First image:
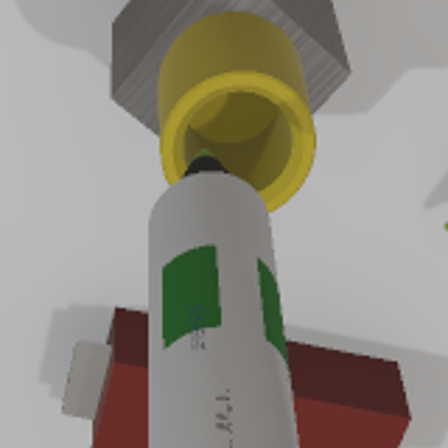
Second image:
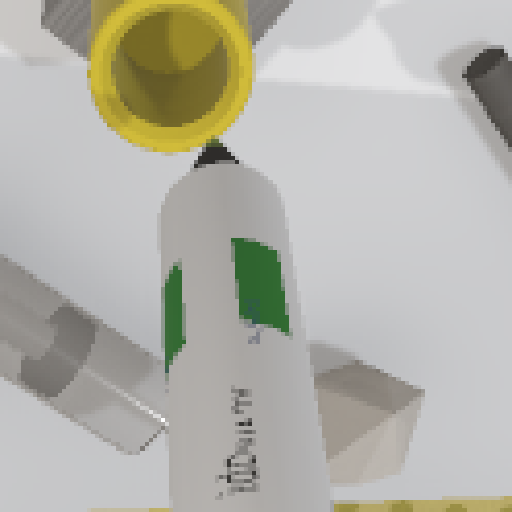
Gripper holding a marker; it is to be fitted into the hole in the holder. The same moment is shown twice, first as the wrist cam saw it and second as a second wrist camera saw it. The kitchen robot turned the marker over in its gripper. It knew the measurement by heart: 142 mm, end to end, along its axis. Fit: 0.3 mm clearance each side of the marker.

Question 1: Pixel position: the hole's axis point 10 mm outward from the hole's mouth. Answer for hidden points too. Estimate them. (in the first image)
(241, 181)

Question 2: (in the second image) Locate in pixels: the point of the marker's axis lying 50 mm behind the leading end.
(234, 342)

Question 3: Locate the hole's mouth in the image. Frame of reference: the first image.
(238, 150)

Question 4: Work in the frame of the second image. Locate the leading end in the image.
(213, 143)

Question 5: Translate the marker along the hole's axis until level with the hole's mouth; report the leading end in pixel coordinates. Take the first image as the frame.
(201, 119)

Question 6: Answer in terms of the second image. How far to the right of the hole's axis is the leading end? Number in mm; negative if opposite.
5.4

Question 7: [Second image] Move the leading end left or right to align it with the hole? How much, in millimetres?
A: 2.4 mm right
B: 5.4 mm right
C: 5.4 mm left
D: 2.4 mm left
C

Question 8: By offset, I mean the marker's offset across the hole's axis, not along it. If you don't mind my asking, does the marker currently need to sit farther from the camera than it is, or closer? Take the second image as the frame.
closer

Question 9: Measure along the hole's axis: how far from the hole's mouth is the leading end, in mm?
11.2 mm

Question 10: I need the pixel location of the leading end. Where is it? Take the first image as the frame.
(204, 153)

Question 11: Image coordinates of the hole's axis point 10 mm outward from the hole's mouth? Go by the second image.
(172, 105)

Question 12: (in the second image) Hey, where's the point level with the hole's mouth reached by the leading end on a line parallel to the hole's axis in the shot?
(210, 107)

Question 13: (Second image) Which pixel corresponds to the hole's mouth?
(170, 75)
